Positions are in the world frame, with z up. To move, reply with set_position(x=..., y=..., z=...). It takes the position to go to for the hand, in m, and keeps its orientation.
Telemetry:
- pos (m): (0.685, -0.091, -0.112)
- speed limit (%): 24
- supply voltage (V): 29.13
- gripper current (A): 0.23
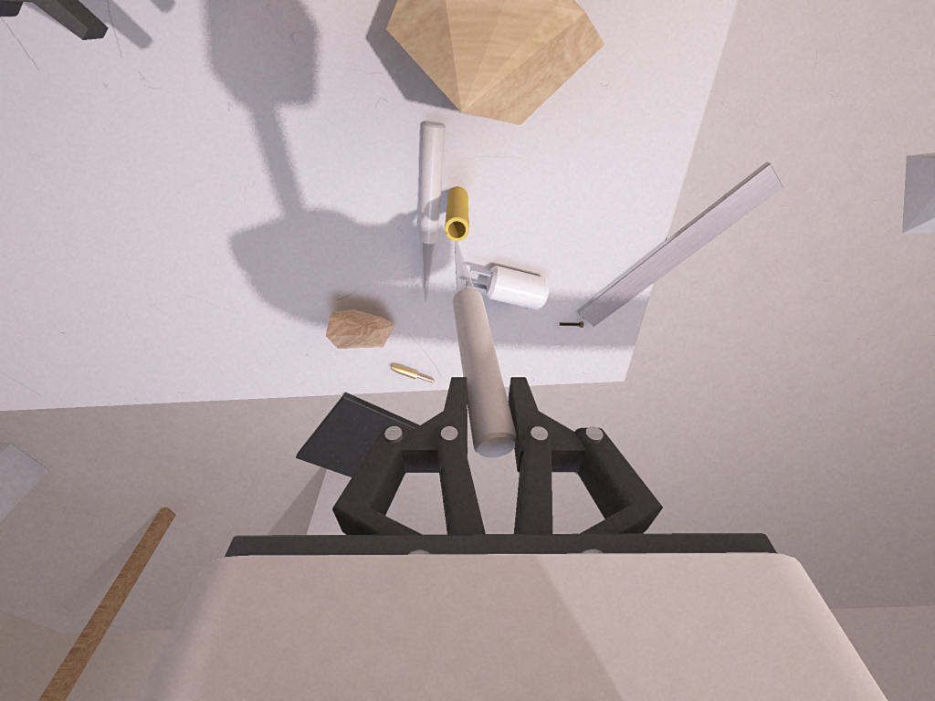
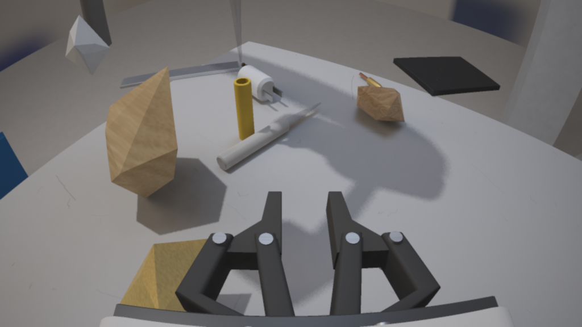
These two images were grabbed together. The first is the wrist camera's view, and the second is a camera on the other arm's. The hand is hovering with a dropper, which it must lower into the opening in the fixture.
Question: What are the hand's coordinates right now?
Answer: (0.685, -0.091, -0.112)
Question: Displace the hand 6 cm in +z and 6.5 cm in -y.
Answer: set_position(x=0.685, y=-0.156, z=-0.052)
